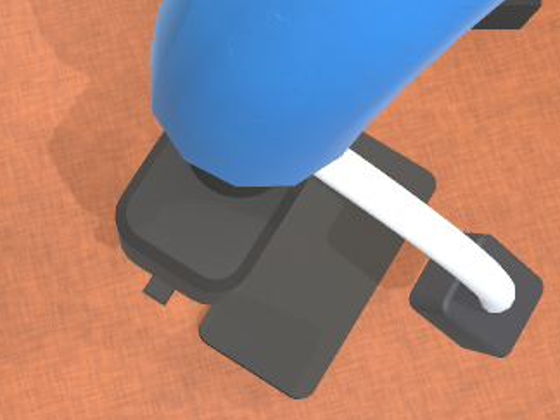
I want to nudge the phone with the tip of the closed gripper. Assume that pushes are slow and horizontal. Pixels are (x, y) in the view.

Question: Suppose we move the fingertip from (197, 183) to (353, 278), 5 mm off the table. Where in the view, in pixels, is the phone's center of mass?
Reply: (318, 256)

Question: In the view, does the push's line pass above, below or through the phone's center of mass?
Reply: Through it

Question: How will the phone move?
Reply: It slides along with almost no turn.
